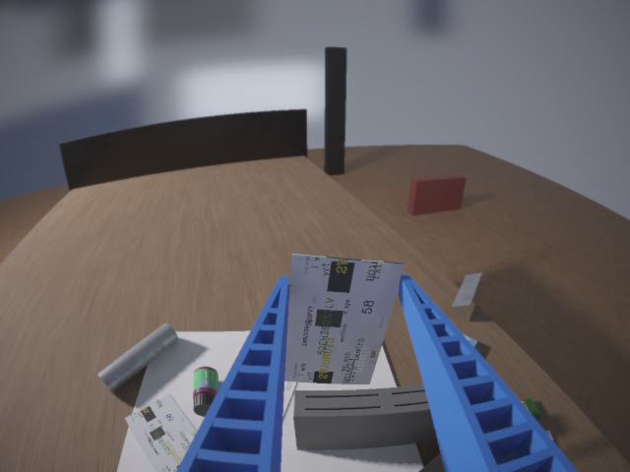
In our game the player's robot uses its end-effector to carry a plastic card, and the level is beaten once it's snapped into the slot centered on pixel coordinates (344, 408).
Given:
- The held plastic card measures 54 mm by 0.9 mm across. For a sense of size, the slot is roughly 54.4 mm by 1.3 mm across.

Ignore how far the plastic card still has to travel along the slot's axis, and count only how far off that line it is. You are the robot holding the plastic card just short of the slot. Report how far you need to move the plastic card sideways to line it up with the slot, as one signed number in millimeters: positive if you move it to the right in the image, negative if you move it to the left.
+12.9 mm
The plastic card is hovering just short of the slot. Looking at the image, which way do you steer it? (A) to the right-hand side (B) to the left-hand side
A
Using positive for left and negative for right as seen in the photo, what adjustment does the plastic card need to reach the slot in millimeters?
-12.9 mm
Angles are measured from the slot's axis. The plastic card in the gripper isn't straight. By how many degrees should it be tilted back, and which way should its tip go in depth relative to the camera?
7°, tip away from the camera
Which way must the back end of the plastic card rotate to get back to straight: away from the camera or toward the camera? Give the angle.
Toward the camera, 7°
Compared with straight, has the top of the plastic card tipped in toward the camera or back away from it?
It has tipped 7 degrees back away from the camera.
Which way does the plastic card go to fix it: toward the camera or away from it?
Away from the camera, 6.0 mm.
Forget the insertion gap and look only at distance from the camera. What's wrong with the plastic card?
Too close to the camera.
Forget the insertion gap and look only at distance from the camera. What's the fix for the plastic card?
Move it away from the camera.
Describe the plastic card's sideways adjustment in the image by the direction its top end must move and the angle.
Left, 5°
